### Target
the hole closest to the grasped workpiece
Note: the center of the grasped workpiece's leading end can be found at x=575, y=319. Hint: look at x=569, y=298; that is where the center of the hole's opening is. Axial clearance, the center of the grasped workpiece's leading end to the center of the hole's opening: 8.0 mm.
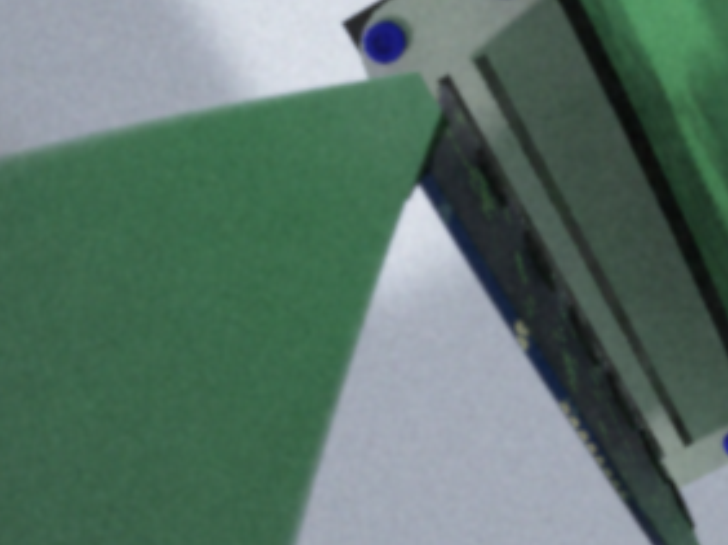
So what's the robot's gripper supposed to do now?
It's lined up and straight, so slide it straight in.
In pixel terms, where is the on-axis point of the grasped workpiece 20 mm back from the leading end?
x=596, y=384
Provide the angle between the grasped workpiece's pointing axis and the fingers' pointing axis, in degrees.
8
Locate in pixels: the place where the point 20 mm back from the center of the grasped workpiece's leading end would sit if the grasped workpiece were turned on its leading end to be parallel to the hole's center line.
x=597, y=384
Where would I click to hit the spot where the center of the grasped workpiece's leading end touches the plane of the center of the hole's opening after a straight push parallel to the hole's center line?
x=568, y=298
